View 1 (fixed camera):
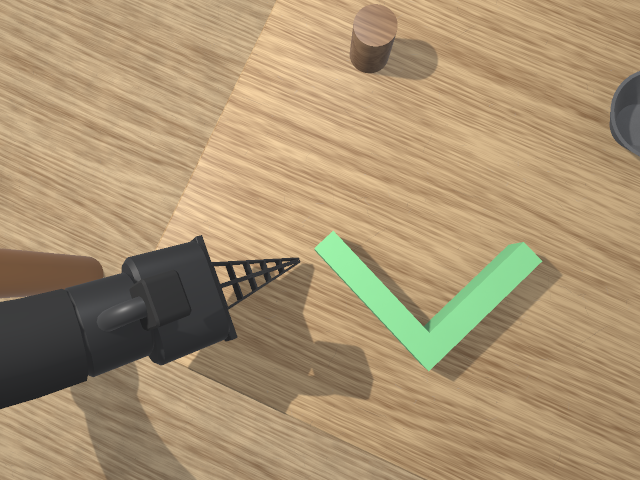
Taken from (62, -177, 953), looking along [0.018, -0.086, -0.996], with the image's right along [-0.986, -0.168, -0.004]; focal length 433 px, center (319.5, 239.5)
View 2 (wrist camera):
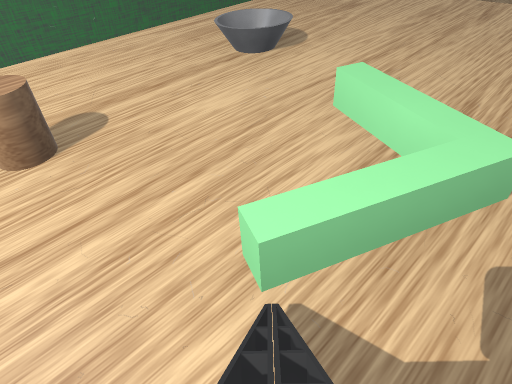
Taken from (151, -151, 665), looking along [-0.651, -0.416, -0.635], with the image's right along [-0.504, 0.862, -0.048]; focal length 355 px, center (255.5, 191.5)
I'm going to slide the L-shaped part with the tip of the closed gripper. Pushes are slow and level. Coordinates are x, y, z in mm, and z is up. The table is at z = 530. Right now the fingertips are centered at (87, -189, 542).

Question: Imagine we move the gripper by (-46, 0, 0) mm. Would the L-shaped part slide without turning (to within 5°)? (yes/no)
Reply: no
